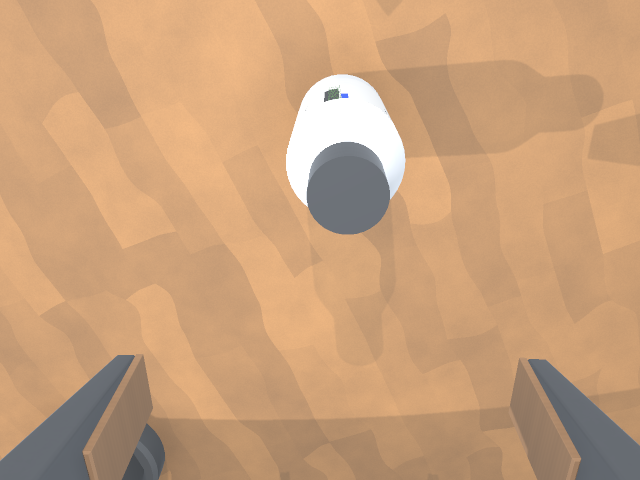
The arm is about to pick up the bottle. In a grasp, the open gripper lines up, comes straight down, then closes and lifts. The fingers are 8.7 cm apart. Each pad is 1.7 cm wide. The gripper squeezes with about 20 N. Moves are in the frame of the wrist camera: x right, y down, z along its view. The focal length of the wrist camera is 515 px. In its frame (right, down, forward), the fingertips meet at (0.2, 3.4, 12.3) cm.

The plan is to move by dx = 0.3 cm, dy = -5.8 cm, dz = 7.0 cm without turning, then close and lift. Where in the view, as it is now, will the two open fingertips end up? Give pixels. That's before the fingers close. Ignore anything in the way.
(219, 175) and (452, 176)

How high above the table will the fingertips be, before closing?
10.3 cm

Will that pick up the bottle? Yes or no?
Yes

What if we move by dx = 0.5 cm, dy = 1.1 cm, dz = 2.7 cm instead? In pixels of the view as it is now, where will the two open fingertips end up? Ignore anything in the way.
(195, 395) and (494, 398)

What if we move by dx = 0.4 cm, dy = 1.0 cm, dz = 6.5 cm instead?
(218, 360) and (456, 362)

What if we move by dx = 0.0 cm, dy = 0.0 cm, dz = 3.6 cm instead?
(186, 349) and (469, 352)

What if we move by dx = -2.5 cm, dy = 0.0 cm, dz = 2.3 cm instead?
(90, 358) and (395, 361)

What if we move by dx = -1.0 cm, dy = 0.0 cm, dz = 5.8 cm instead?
(173, 336) and (421, 338)
